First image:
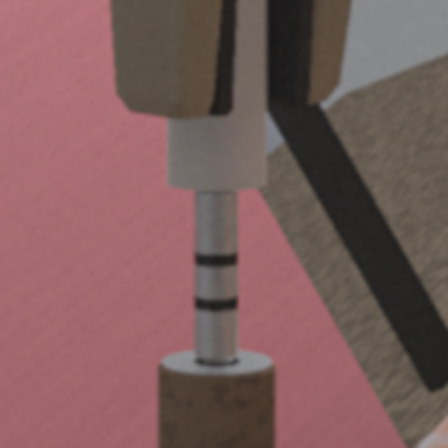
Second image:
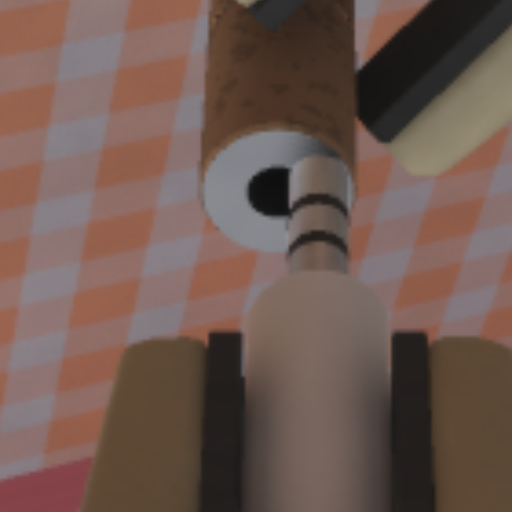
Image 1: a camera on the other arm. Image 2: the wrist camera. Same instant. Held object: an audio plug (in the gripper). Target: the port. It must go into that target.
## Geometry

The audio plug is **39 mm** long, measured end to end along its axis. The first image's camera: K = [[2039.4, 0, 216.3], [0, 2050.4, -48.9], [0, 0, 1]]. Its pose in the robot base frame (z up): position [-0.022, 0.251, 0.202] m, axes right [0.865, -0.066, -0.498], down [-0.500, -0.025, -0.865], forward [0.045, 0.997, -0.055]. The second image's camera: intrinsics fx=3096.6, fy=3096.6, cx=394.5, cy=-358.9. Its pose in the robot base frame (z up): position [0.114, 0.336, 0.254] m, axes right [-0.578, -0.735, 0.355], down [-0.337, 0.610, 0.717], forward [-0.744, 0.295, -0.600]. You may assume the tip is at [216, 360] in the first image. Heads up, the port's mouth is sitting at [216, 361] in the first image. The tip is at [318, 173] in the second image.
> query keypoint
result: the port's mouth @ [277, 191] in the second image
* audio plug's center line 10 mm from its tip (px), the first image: [216, 234]
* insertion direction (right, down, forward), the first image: [0.00, 1.00, 0.02]
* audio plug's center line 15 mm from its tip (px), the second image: [317, 338]
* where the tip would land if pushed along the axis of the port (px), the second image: [318, 165]
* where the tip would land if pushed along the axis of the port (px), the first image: [216, 370]
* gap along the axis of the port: 0.8 mm
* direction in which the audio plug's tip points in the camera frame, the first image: [0.00, 1.00, 0.03]

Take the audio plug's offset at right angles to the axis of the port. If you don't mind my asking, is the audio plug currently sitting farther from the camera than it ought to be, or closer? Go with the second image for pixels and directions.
closer

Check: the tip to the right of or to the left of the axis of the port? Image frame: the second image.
right

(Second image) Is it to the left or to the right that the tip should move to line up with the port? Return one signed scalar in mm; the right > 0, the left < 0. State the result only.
-2.4

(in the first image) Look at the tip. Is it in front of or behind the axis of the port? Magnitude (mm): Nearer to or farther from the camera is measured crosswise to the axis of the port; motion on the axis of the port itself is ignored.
3.1 mm in front

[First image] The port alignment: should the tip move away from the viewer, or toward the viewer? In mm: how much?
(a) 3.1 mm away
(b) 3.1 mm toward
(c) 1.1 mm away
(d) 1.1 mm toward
a
